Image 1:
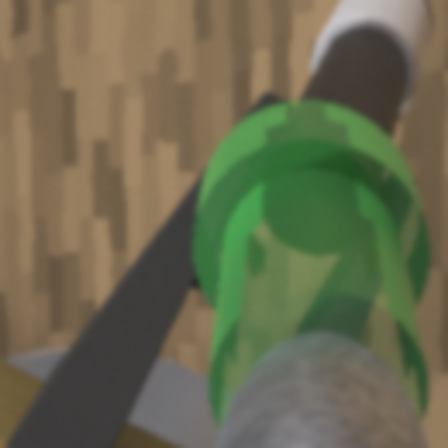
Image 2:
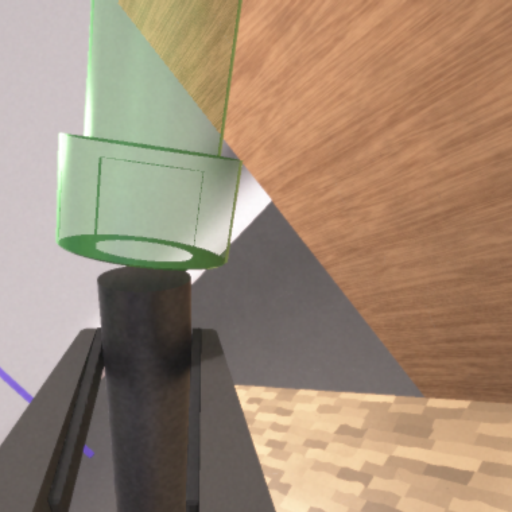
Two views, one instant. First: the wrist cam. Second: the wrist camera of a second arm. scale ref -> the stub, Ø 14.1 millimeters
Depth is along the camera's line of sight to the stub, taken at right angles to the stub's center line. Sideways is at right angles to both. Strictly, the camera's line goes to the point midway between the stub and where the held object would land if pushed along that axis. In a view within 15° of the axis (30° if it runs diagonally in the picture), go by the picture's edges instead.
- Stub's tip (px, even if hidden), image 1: [315, 199]
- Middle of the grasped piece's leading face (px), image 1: [312, 211]
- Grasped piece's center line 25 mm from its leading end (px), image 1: [316, 297]
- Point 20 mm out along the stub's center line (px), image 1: [291, 261]
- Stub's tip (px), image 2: [144, 277]
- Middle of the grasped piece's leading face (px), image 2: [144, 250]
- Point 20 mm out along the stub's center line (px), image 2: [138, 134]
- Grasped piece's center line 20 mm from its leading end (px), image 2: [158, 102]
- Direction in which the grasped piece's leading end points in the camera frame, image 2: [-0.14, 0.94, 0.31]
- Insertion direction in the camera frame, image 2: [-0.01, 0.92, 0.38]
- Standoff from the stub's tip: 4.2 mm
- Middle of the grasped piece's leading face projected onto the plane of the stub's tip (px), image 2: [145, 277]
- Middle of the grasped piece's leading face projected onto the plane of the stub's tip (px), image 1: [316, 199]
